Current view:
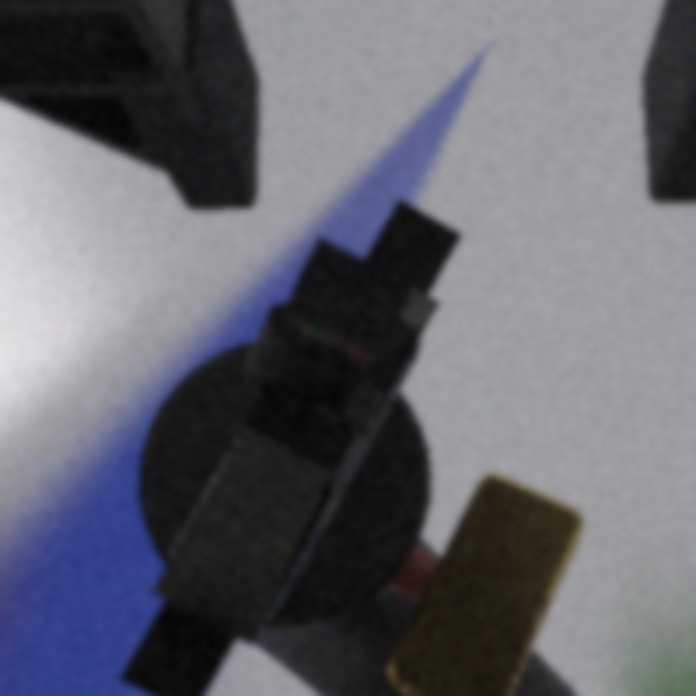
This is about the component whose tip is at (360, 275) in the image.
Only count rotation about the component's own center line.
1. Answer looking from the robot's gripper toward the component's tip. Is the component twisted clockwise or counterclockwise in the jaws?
clockwise
